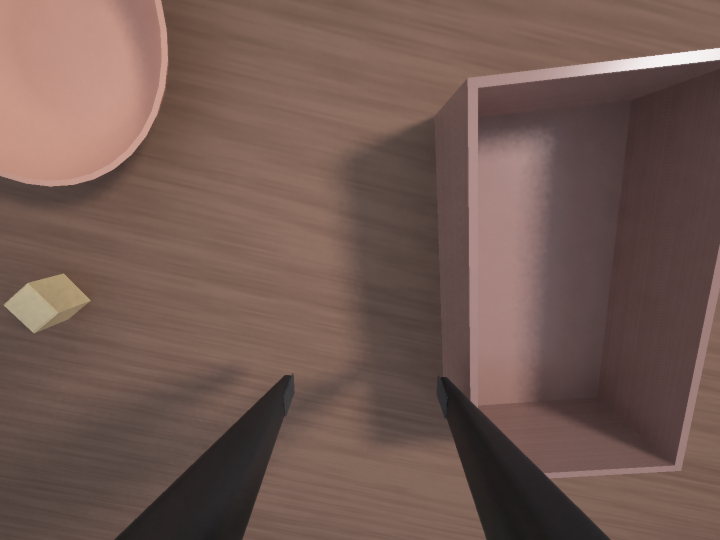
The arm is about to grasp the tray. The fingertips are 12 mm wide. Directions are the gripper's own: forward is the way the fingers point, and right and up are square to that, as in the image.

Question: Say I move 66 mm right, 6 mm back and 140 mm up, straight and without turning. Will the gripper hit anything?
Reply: Yes.
